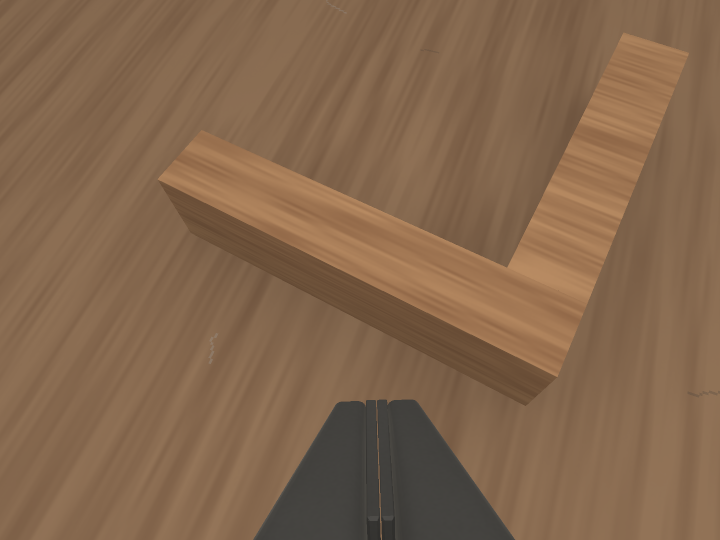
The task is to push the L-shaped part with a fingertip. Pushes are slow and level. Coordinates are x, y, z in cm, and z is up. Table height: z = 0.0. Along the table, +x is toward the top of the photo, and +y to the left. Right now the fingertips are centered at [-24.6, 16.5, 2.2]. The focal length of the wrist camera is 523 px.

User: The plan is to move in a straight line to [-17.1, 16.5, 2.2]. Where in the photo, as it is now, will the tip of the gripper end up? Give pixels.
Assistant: [371, 152]

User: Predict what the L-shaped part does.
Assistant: It slides, and turns clockwise by about 25° (seen from above).

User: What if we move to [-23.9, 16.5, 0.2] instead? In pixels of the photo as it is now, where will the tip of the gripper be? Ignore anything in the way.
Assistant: [377, 407]

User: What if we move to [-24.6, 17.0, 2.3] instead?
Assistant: [355, 419]
